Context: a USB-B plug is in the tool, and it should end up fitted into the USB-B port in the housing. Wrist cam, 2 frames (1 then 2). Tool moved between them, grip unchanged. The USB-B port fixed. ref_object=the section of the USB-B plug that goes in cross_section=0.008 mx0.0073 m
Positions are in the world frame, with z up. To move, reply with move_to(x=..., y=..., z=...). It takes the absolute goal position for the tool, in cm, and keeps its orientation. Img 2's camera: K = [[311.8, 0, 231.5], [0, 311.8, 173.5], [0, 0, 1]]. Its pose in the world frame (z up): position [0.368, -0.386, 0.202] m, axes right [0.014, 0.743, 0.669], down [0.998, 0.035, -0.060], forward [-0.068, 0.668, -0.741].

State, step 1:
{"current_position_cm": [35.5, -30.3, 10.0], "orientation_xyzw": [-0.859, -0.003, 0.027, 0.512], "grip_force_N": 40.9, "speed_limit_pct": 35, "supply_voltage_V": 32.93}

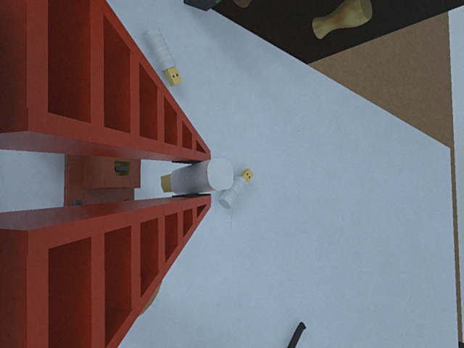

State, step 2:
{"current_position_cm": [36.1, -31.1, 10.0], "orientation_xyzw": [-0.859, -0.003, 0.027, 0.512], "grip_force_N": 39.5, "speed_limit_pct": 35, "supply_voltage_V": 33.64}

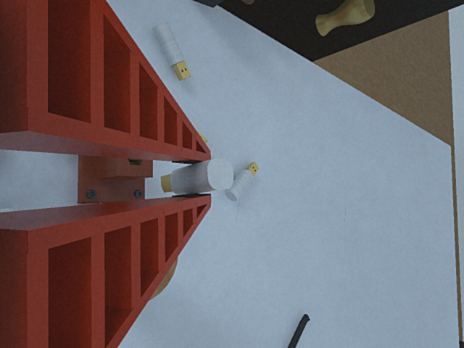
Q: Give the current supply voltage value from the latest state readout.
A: 33.64 V
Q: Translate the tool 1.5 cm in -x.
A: move_to(x=34.6, y=-31.1, z=10.0)
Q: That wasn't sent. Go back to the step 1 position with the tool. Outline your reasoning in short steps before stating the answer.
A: Now at [36.1, -31.1, 10.0]
Move by [-0.6, 0.8, 0.0]
x: 36.1 - 0.6 = 35.5
y: -31.1 + 0.8 = -30.3
z: 10.0 + 0.0 = 10.0
Answer: move_to(x=35.5, y=-30.3, z=10.0)
